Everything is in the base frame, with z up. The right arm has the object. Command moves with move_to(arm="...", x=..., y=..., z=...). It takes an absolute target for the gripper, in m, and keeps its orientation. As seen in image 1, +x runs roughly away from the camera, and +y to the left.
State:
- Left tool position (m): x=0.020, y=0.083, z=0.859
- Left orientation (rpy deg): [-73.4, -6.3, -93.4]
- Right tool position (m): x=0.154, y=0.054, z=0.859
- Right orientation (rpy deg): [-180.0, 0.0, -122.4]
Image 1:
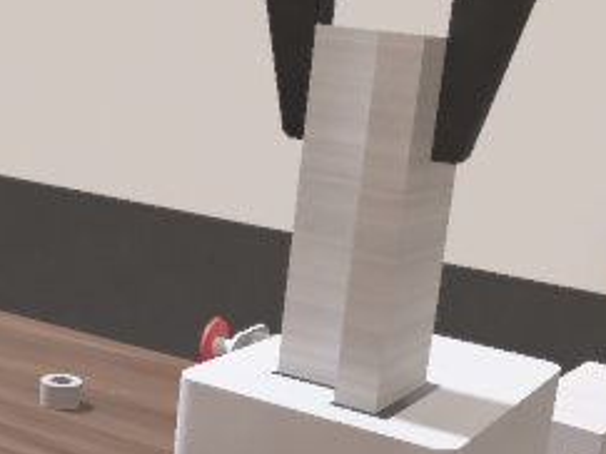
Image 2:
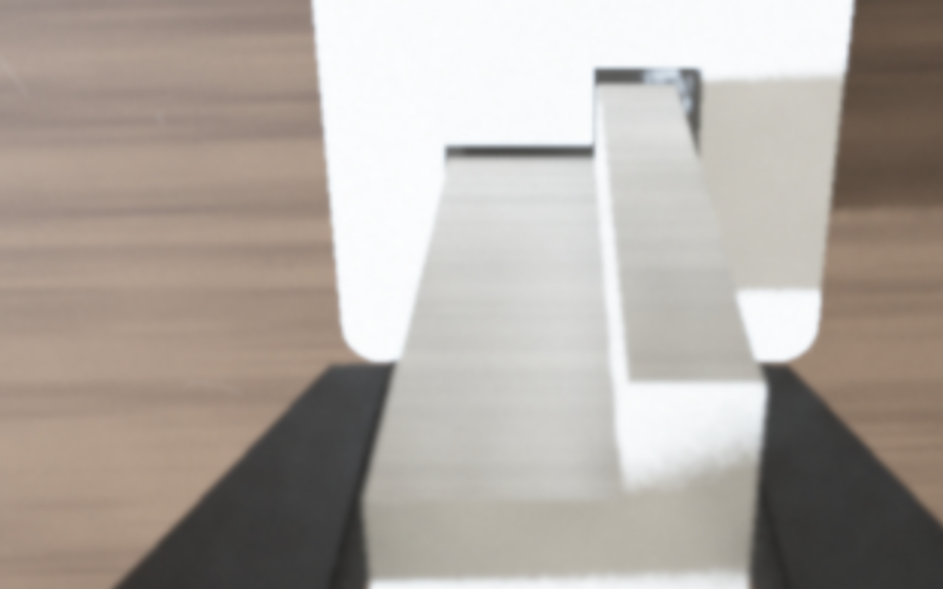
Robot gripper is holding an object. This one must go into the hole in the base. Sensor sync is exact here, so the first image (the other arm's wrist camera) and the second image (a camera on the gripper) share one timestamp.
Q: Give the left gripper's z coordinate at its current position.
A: 0.859
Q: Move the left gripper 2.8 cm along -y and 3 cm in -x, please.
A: move_to(arm="left", x=-0.010, y=0.055, z=0.859)
